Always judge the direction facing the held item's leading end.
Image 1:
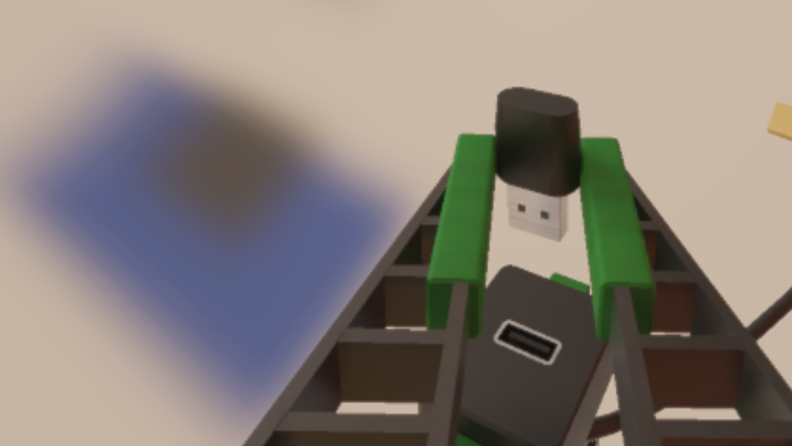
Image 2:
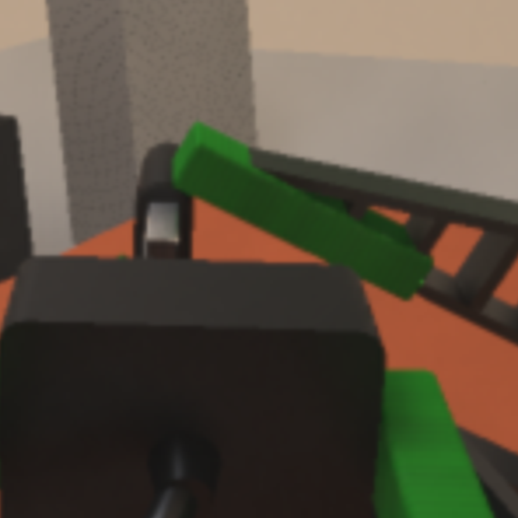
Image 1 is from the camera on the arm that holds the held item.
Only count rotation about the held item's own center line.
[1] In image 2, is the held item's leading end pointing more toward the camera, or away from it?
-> toward

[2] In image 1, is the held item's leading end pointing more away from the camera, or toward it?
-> away

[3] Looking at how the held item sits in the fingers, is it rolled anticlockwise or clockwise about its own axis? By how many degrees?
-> anticlockwise, 26°
